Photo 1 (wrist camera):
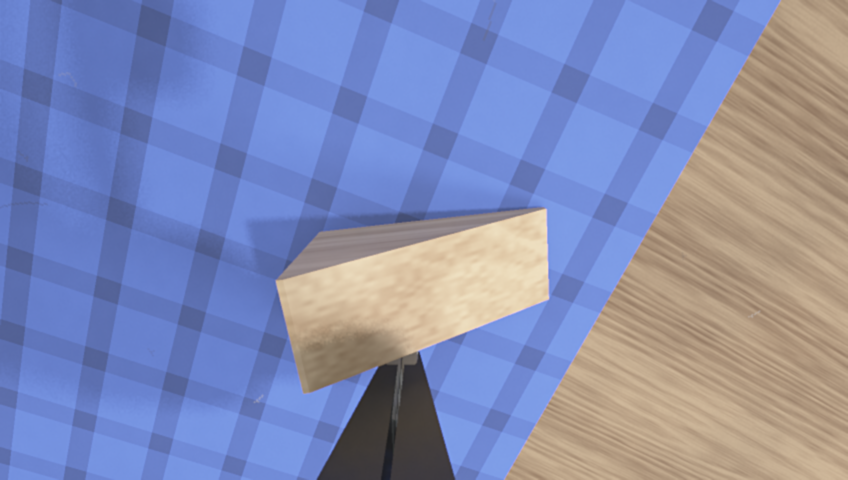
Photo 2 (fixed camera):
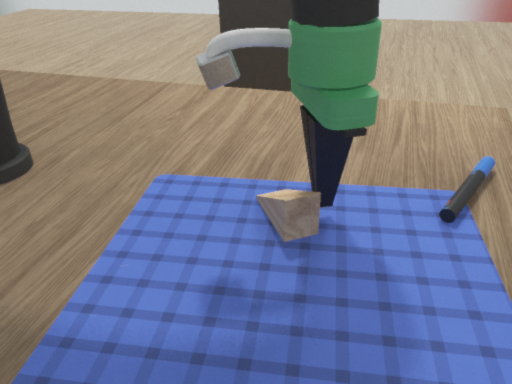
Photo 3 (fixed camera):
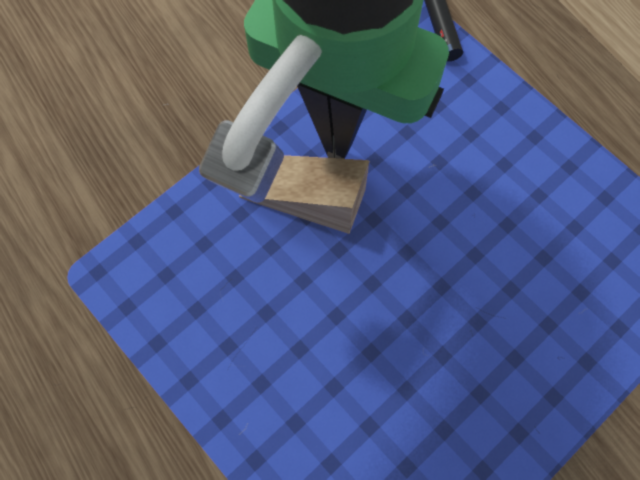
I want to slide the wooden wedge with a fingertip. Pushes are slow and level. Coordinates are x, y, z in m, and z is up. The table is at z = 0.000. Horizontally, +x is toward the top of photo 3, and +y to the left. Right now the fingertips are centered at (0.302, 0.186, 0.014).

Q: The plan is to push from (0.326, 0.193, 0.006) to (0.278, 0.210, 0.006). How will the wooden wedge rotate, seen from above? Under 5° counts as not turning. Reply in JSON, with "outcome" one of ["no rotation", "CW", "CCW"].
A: {"outcome": "CCW"}
